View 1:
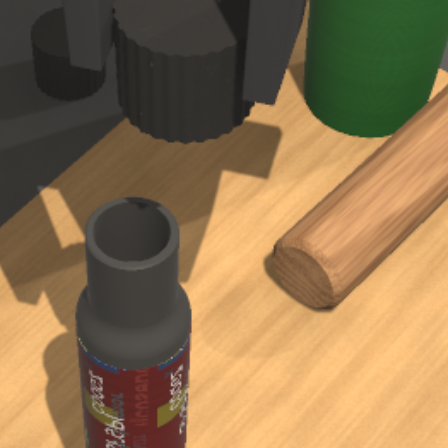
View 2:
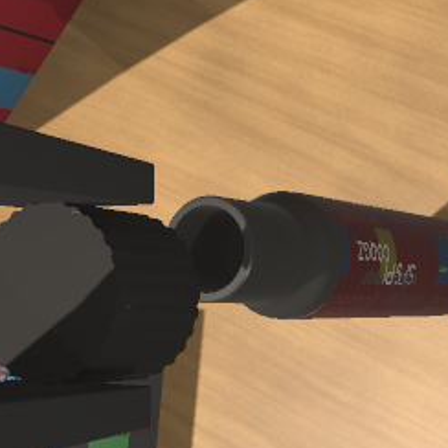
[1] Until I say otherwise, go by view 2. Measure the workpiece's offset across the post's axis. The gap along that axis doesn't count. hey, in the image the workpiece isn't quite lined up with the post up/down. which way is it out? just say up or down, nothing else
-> down

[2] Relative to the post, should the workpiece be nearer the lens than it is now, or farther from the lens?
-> Farther

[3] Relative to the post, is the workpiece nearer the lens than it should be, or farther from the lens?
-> Nearer
